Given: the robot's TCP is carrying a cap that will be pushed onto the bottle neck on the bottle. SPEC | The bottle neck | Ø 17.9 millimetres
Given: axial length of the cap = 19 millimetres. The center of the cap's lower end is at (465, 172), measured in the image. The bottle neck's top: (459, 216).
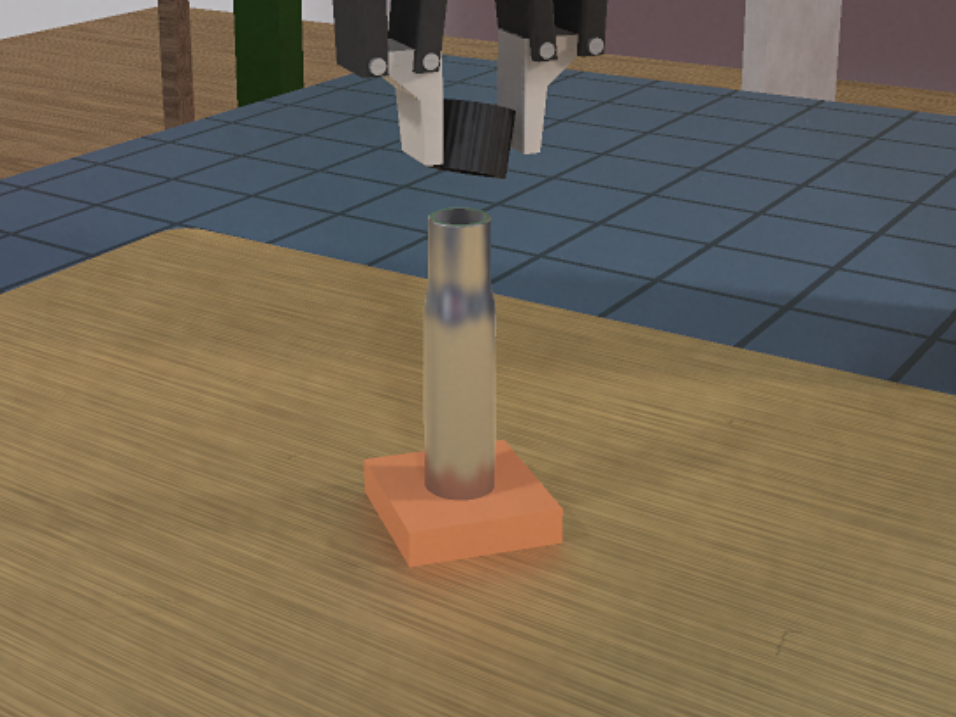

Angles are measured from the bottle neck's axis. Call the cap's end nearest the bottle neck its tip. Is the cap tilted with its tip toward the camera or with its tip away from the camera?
It's tilted 19° with its tip toward the camera.

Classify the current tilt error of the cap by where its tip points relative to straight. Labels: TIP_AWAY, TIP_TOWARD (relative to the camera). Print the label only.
TIP_TOWARD

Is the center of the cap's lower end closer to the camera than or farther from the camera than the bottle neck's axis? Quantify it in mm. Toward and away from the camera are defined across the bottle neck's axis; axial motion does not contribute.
Closer, 0.9 mm

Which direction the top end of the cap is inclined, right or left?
It is inclined to the right.

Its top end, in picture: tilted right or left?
right
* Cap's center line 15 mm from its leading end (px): (473, 119)
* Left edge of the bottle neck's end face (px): (428, 216)
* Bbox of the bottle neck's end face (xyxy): [428, 207, 491, 226]
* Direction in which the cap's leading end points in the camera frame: [-0.16, 0.99, -0.04]
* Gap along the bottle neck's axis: 13.4 mm
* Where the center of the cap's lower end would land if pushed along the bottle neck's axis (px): (465, 217)
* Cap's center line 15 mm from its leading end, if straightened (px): (465, 120)
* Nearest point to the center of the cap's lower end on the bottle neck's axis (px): (459, 171)
